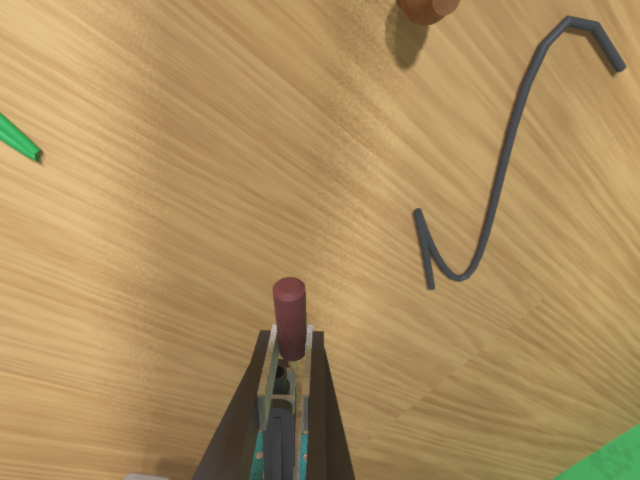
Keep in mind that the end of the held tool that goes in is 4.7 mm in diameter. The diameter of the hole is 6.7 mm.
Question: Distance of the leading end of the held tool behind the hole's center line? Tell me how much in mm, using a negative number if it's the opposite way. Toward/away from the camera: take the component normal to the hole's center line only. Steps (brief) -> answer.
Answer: Tip at (294,372), hole at (277,371)
Gap along the axis ≈ 6.6 mm
Pushed straight in, it lands at (294,380)
Its miss has a component of 9.0 px toward the viewer
Scale that way ≈ 1.96 px/mm
Offset = 9.0 / 1.96 = 4.6 mm
=> -4.6
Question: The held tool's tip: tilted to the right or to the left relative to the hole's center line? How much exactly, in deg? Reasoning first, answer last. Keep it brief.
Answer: Tip at (294,372)
50 mm back along its center line: (289,297)
If it were straight, that would be at (297,293)
The difference has a component of 7.4 px to the left
At about 2.77 px/mm, that's 7.4 / 2.77 = 2.7 mm
Its back end leans asin(2.7 / 50) = 3° that way, so its tip points to the right
=> 3° right
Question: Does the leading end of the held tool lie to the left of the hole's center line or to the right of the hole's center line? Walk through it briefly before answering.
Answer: Tip at (294,372), hole at (277,371)
Gap along the axis ≈ 6.6 mm
Pushed straight in, it lands at (294,380)
Its miss has a component of 17.4 px to the right
Scale that way ≈ 2.2 px/mm
Offset = 17.4 / 2.2 = 7.9 mm
=> right
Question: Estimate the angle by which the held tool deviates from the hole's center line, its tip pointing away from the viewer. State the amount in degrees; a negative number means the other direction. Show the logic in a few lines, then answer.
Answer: Tip at (294,372)
50 mm back along its center line: (289,297)
If it were straight, that would be at (297,293)
The difference has a component of 3.8 px toward the viewer
At about 2.03 px/mm, that's 3.8 / 2.03 = 1.9 mm
Its back end leans asin(1.9 / 50) = 2° that way, so its tip points away from the viewer
=> 2
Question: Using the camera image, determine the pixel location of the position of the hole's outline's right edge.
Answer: (284,371)
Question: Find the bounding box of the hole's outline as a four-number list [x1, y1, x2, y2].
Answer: [269, 365, 284, 378]
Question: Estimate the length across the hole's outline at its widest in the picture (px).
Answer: 15
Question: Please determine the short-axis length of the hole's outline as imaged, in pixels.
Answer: 13
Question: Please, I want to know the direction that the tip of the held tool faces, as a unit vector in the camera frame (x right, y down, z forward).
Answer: [-0.01, 0.76, 0.65]
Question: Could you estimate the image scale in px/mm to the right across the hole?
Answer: 2.2
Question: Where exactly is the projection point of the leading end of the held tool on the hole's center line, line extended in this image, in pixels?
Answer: (276,363)
